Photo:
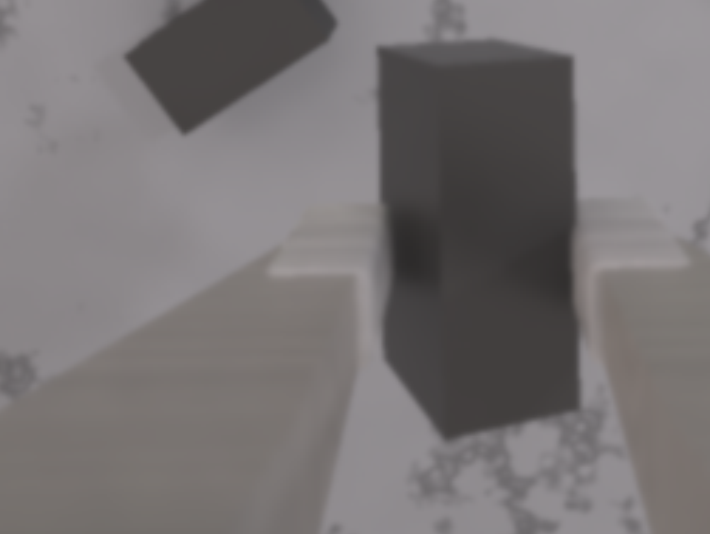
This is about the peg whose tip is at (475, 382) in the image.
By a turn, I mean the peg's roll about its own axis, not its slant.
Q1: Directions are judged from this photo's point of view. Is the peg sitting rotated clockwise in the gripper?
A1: No

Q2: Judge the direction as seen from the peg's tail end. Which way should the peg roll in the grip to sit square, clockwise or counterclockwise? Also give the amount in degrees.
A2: Clockwise, 22 degrees

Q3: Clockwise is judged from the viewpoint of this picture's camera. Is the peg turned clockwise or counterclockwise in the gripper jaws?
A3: Counterclockwise
